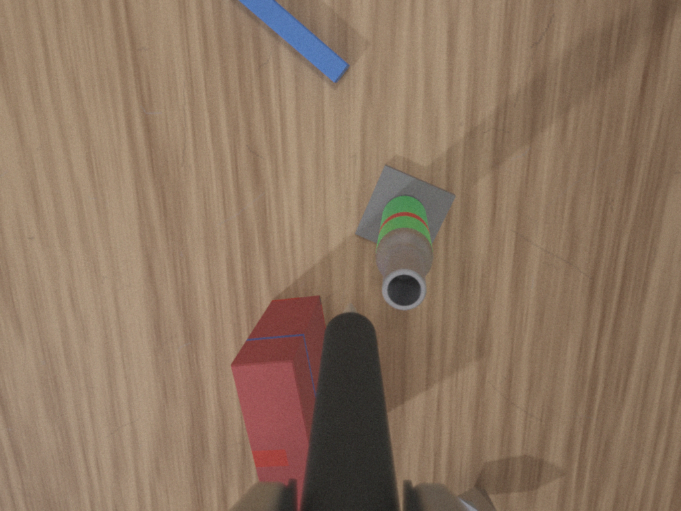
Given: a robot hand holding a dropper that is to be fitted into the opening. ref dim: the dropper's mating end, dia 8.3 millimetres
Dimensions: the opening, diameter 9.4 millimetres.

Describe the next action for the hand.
Swing the dropper's back end 5° to the left and 6° away from the viewer, pivoting on its leading end. Move the dropper 13.9 mm to the right and 2.5 mm toward the viewer. Then guide it straight in.

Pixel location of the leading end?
(350, 305)

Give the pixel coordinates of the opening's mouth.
(404, 290)

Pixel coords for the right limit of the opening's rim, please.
(421, 292)

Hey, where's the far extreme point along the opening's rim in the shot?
(401, 305)

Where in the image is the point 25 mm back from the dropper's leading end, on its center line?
(350, 341)

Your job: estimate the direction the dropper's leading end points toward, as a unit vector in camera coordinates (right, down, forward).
[0.02, -0.21, 0.98]

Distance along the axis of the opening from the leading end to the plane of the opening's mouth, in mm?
9.8 mm

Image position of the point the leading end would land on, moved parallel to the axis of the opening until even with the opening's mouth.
(353, 292)

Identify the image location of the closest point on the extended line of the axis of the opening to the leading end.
(404, 304)

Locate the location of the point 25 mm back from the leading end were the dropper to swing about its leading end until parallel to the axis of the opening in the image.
(338, 351)
